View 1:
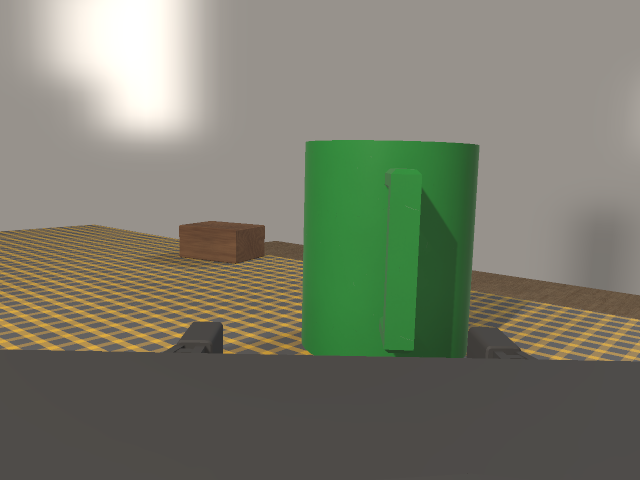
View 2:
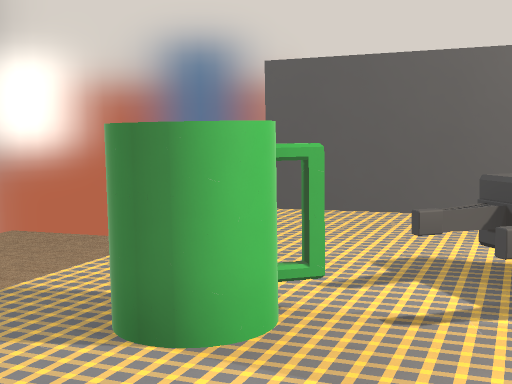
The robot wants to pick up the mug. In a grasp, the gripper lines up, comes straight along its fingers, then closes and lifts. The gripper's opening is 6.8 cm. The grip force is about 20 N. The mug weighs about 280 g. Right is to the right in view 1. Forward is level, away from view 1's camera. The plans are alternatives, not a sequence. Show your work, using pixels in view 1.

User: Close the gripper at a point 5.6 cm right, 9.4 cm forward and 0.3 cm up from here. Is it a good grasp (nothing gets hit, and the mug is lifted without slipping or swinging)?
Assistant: Open fingertips: (385, 276) and (537, 279)
Their height above the table: 4.5 cm
Way in: a finger hits the mug at (392, 273).
Answer: No.

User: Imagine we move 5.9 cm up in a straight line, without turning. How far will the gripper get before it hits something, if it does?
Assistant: Path of the gripper's tip: (345, 350) to (351, 134)
Height above the table: 4.3 cm to 10.2 cm
Nothing is in the way.
Answer: All the way

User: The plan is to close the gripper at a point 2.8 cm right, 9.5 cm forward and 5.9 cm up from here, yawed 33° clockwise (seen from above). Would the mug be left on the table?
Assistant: Open fingertips: (337, 147) and (482, 148)
Their height above the table: 10.2 cm
Way in: a finger hits the mug at (331, 140).
Answer: Yes.
